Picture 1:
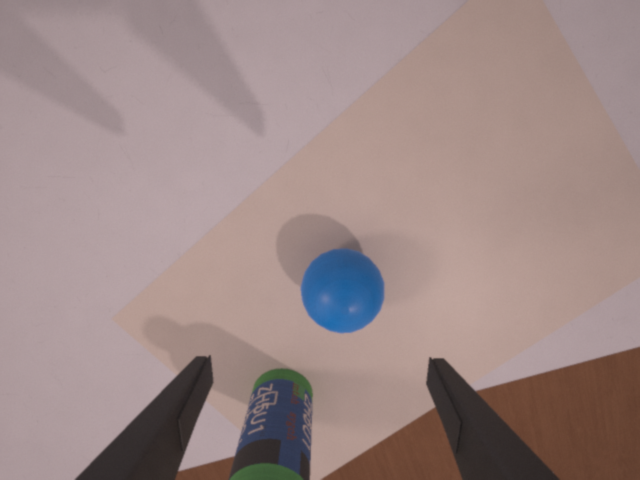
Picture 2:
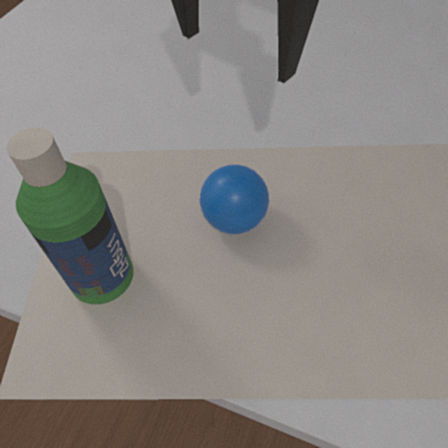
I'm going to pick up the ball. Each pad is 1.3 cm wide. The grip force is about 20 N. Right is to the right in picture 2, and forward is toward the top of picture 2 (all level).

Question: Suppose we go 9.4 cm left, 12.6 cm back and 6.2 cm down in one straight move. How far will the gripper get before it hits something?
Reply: About 12.5 cm
